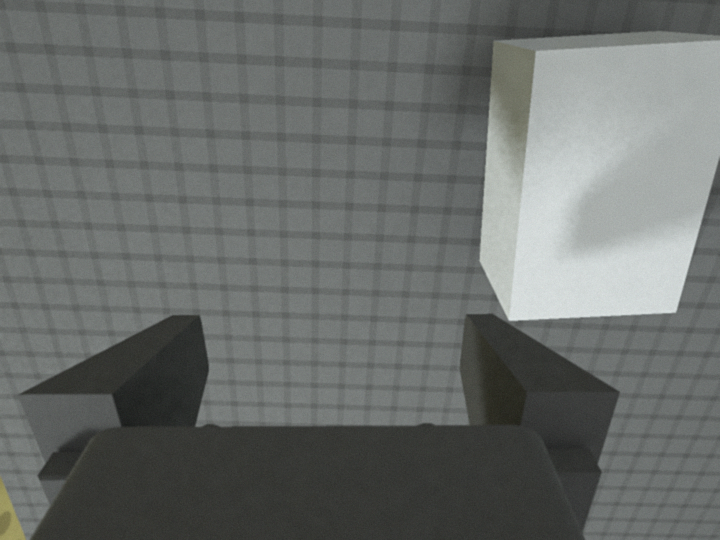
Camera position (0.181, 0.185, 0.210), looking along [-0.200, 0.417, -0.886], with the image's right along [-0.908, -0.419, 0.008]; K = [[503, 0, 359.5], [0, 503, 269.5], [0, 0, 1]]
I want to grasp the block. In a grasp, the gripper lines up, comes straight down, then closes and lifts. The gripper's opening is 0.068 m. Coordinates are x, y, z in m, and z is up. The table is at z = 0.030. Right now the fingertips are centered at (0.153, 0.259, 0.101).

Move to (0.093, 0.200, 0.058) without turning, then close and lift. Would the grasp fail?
No.

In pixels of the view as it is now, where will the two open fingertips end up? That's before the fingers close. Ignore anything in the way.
(482, 187) and (698, 186)

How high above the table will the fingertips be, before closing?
0.028 m

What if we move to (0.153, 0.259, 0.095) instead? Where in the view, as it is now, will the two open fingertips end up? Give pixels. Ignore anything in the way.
(210, 330) and (458, 329)

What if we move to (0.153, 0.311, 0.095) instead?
(162, 454) and (376, 453)

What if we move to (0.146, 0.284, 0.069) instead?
(228, 348) and (425, 347)

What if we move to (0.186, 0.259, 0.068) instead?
(130, 242) and (350, 242)

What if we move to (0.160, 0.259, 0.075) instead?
(205, 283) and (425, 282)

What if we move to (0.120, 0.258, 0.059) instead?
(330, 301) and (524, 300)

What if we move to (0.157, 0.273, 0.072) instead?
(204, 318) and (414, 317)

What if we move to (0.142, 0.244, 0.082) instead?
(274, 277) and (509, 276)
